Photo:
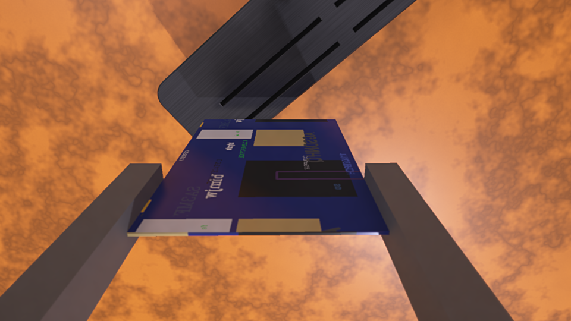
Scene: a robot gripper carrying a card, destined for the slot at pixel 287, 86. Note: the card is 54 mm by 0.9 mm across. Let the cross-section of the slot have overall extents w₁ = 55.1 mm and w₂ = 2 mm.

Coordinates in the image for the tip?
[270, 120]

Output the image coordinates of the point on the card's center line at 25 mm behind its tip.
[268, 139]

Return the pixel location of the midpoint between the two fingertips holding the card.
[264, 177]

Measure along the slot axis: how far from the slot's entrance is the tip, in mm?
Unclear when looking along the axis: probably 2 to 19 mm. A side view would settle it.

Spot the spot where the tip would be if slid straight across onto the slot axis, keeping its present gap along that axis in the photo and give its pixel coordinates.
[288, 91]

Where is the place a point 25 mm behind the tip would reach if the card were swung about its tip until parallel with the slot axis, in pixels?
[268, 139]

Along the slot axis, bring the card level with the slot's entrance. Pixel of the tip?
[270, 113]

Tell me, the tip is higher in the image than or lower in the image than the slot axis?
lower

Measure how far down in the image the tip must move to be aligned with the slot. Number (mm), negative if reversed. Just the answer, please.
-12.0

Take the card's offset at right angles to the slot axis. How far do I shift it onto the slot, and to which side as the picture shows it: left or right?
7.4 mm to the right

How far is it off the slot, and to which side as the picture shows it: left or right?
7.4 mm to the left

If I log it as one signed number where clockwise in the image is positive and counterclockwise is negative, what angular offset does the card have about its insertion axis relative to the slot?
40°

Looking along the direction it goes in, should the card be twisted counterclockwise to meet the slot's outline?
Yes.

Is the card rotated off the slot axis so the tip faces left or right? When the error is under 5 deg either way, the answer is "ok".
ok

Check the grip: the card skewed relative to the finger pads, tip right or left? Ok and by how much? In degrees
0 deg
